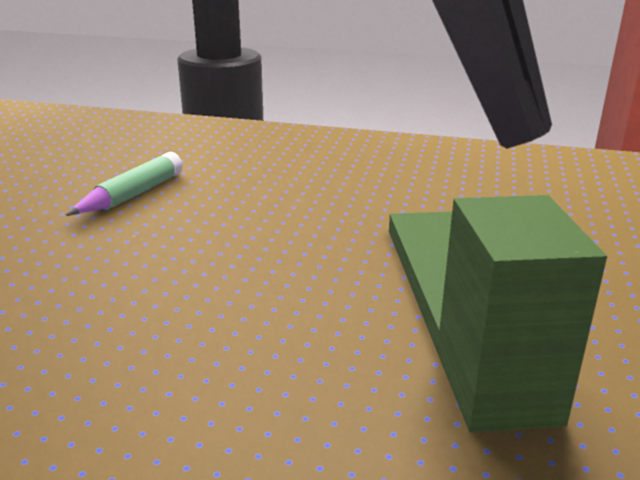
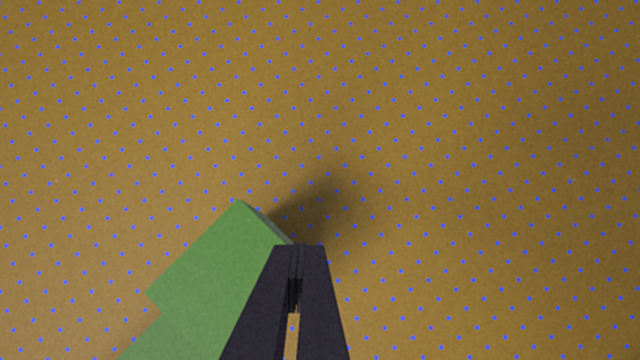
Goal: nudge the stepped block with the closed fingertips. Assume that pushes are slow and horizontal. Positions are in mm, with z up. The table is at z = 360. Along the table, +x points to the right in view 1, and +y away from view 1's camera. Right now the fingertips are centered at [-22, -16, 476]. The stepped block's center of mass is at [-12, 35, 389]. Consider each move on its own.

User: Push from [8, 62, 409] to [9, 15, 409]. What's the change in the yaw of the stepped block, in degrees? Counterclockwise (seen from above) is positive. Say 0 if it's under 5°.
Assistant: -19

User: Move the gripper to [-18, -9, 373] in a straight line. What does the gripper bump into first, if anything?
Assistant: The stepped block

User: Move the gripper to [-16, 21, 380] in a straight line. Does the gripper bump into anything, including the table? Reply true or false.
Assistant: true

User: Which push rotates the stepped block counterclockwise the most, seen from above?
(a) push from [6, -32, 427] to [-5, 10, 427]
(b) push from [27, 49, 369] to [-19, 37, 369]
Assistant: (b)

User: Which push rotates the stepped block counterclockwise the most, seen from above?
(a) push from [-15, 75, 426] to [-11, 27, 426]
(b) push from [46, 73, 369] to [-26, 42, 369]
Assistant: (b)
